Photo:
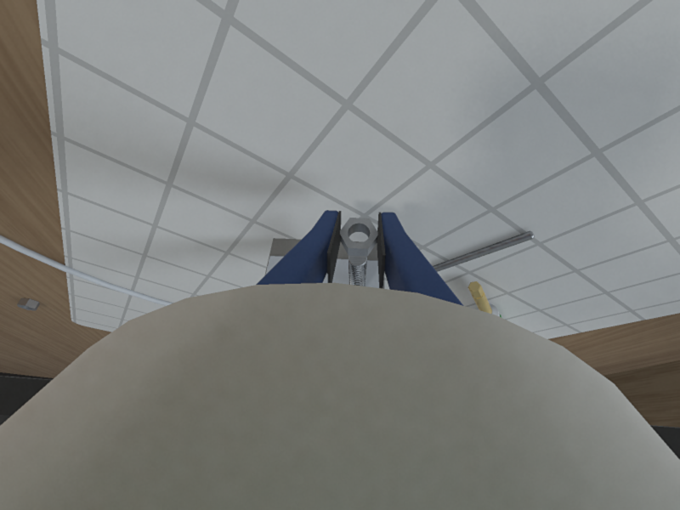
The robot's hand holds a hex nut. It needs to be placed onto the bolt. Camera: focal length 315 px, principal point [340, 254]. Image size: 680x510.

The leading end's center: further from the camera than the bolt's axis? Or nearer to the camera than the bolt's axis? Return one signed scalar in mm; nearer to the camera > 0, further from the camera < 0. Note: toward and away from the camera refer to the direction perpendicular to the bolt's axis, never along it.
-1.7
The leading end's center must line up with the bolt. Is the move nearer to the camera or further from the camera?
nearer
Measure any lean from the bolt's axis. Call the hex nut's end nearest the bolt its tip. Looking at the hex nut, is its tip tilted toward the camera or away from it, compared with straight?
away
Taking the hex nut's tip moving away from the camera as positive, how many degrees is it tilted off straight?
8°
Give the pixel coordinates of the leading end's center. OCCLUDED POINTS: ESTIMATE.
[358, 241]
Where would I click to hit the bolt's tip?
[357, 257]
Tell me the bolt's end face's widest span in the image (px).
19 px
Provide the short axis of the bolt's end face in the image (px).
16 px
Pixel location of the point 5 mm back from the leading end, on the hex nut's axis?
[358, 235]
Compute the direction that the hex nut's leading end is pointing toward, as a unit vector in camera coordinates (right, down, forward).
[0.04, 0.41, 0.91]
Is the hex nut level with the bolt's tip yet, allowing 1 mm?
no
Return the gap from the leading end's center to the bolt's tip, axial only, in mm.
9.8 mm
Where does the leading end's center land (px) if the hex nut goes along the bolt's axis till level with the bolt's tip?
[358, 254]
